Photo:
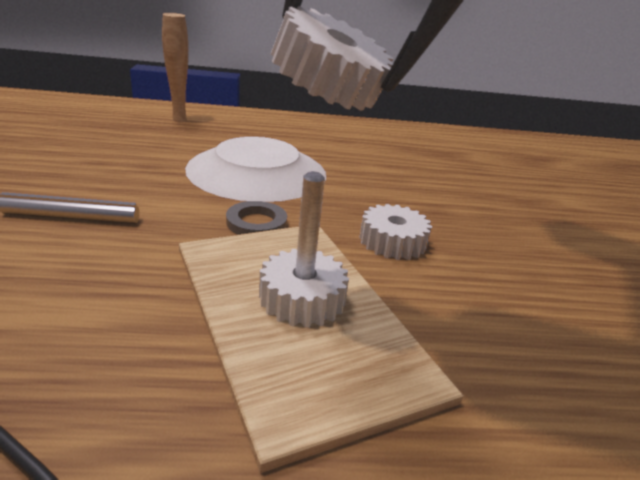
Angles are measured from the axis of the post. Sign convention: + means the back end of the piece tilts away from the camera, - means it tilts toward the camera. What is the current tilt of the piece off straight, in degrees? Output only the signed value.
-8
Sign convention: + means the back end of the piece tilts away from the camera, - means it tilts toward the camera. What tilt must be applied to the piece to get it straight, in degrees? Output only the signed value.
+8
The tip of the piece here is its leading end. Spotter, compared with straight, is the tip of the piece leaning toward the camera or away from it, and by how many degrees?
Away from the camera, 8°
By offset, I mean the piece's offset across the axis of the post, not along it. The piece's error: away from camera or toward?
Toward the camera.
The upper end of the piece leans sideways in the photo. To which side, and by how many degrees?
Right, 19°
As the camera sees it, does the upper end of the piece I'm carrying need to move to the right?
No
